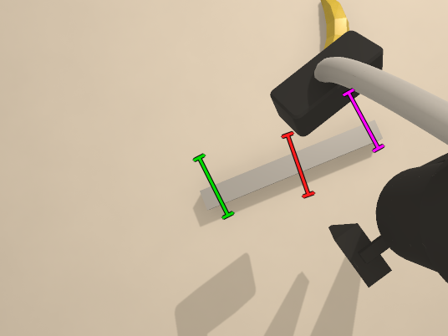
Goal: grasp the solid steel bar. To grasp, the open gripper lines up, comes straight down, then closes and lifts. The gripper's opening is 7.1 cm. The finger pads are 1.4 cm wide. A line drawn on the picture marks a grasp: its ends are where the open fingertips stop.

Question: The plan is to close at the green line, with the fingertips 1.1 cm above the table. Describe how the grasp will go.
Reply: It swings in the fingers, since they grip too far from its center of mass.
